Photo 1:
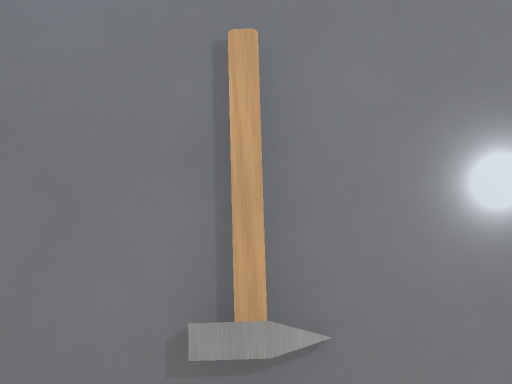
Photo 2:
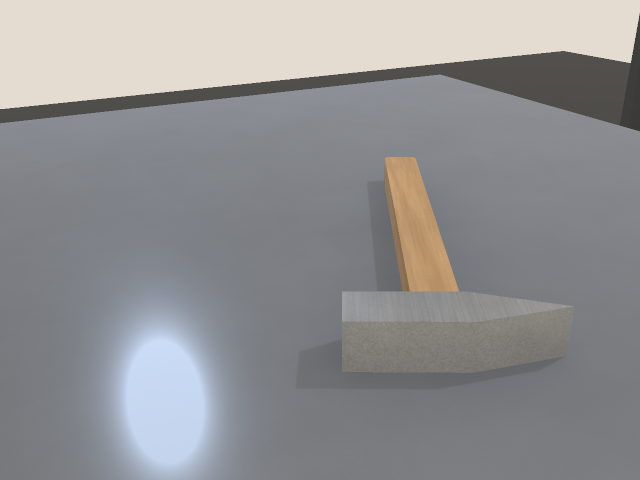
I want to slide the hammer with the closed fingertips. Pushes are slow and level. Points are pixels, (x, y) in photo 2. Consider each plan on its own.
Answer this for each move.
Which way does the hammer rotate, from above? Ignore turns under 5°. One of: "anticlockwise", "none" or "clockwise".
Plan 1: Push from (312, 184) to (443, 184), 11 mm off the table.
clockwise
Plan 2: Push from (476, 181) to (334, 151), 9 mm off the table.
none
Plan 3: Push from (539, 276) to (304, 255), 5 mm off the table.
anticlockwise
